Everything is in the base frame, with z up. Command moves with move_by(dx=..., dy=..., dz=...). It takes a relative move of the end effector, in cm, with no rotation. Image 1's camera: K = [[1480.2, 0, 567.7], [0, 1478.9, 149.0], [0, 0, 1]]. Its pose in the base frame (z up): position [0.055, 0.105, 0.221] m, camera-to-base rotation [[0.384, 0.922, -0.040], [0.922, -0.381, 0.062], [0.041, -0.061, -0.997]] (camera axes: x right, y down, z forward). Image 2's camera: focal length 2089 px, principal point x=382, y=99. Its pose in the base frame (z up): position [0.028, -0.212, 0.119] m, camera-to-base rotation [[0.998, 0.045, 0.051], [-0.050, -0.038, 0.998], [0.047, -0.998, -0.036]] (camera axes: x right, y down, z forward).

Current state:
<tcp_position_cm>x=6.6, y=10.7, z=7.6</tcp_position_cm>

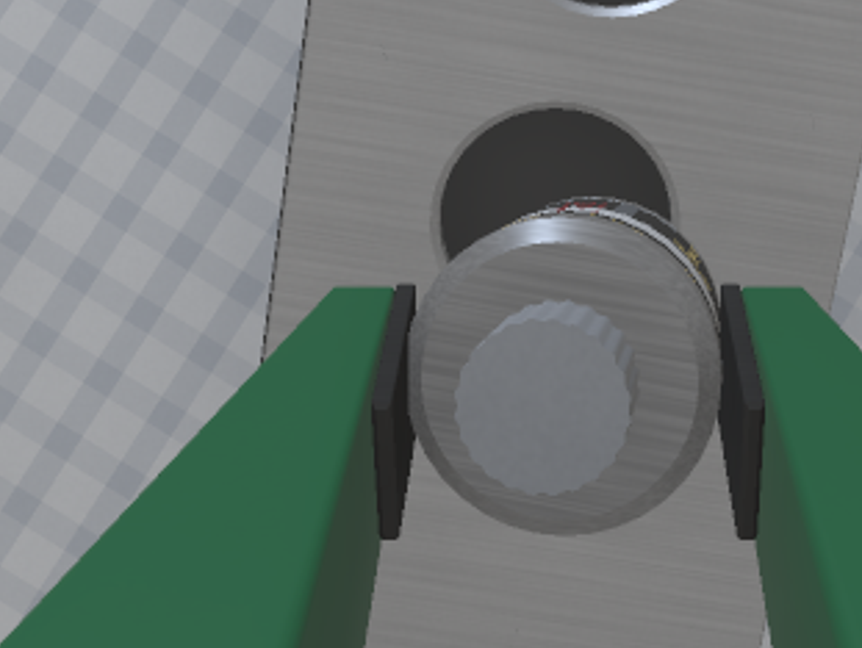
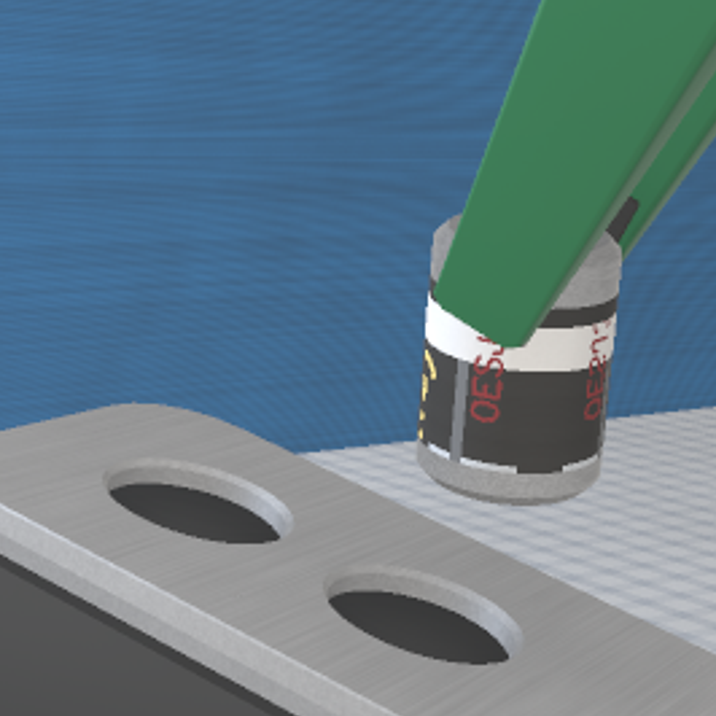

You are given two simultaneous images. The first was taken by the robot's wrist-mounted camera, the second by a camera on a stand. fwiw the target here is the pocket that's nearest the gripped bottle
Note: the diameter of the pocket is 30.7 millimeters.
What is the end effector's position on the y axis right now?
10.7
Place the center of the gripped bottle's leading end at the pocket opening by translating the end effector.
move_by(dx=-1.2, dy=0.1, dz=-2.2)
